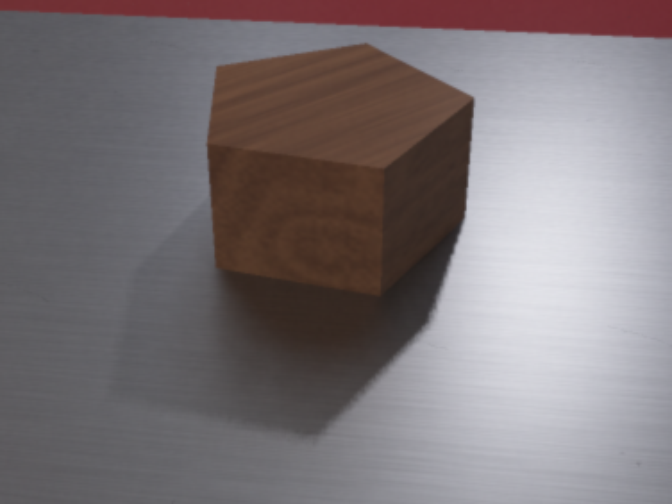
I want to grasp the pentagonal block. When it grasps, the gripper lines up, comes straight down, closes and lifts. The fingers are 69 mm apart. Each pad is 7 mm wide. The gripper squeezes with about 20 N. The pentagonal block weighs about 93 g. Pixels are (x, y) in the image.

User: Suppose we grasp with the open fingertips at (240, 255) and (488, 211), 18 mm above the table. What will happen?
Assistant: It slips out as the fingers close.
